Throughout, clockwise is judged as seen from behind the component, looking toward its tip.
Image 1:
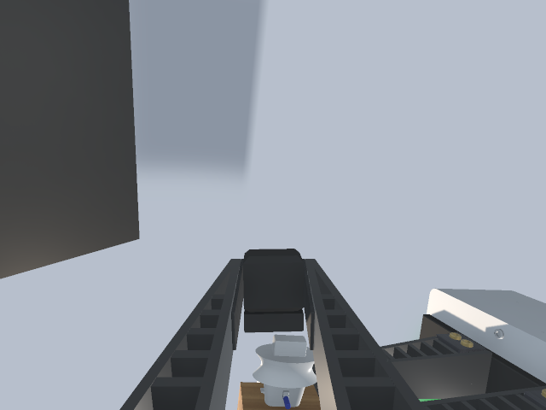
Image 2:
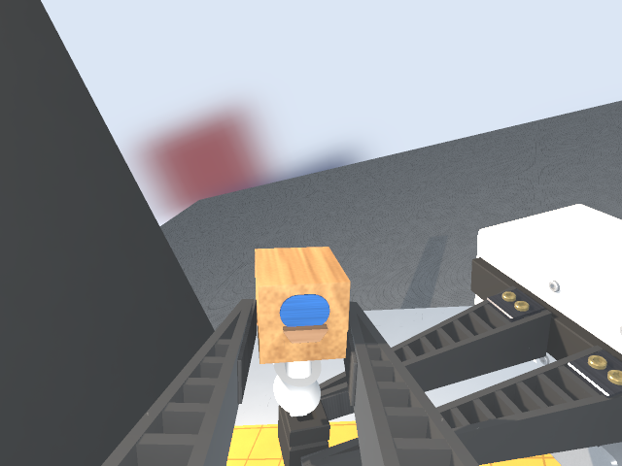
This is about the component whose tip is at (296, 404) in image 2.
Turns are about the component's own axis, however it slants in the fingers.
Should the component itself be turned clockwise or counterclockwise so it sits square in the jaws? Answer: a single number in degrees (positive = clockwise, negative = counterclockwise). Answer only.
7.9
